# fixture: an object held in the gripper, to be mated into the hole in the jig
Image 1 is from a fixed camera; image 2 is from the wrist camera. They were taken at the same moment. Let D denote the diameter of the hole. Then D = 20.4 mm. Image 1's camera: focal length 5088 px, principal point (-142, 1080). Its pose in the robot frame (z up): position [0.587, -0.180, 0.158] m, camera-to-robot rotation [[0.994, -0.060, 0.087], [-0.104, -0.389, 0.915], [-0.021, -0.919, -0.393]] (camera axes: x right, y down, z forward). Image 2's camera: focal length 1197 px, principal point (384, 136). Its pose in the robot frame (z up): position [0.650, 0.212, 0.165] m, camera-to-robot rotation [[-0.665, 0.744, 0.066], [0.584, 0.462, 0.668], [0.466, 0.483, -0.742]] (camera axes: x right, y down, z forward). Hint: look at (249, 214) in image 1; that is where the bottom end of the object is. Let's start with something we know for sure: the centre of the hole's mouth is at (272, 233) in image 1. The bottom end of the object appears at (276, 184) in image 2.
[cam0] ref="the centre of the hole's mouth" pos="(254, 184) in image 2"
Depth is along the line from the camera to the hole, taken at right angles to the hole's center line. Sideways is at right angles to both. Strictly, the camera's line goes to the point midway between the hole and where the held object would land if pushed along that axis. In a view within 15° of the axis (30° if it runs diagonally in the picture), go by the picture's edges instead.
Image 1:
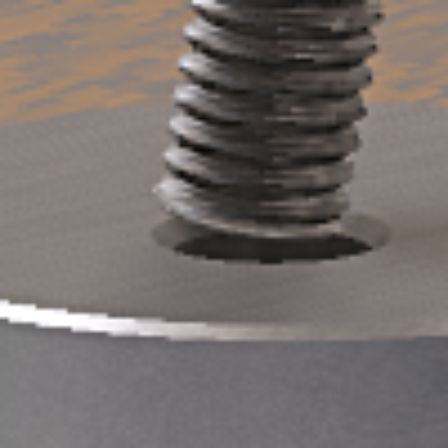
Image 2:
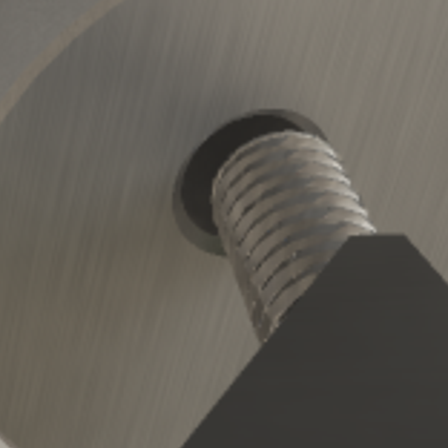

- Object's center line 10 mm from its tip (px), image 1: (266, 117)
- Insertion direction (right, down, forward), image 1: [0.02, 0.92, 0.39]
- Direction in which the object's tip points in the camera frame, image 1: [-0.14, 0.90, 0.41]
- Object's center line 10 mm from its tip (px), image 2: (296, 229)
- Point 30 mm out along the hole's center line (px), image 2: (348, 310)
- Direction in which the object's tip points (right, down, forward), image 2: [-0.33, -0.57, 0.75]
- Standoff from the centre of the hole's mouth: 1.6 mm
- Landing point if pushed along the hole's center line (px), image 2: (272, 178)
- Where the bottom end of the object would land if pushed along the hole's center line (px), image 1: (248, 230)
